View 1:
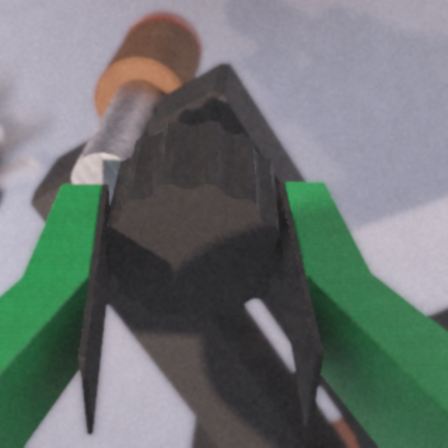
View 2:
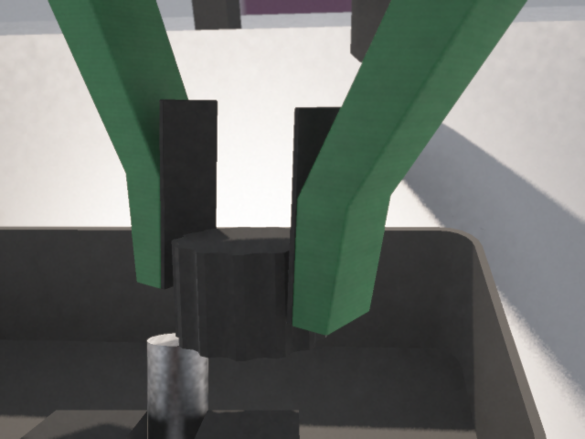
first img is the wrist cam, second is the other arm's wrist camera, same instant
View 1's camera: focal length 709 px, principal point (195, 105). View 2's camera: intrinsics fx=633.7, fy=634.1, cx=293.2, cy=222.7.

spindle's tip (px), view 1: (103, 182)
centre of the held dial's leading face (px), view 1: (196, 188)
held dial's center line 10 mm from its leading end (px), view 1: (193, 238)
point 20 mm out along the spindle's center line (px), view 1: (63, 272)
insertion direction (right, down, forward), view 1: [0.10, -0.39, 0.92]
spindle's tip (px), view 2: (177, 339)
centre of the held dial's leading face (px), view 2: (251, 332)
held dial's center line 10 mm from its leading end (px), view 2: (250, 261)
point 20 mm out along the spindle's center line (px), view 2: (177, 202)
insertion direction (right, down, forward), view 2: [0.00, 1.00, 0.03]
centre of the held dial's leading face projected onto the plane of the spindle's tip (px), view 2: (251, 348)
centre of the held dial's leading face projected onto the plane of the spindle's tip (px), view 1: (197, 179)
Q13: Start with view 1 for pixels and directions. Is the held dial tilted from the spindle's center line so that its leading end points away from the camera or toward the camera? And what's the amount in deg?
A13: 5.3° toward
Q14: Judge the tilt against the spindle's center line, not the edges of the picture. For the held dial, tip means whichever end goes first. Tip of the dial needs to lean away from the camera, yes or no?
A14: Yes
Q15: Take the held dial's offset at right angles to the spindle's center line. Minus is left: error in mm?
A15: 12 mm
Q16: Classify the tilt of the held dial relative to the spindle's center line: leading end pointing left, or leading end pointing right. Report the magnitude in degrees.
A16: 5.3° left
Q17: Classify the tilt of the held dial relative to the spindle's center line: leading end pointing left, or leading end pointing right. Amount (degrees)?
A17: 5.3° left
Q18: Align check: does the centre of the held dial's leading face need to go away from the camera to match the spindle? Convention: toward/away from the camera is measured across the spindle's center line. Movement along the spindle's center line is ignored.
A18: yes
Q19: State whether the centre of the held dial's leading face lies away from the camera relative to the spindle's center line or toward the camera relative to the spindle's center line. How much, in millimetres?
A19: 5 mm toward
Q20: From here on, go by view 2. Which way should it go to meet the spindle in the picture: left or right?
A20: Left
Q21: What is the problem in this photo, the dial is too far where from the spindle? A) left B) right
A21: B
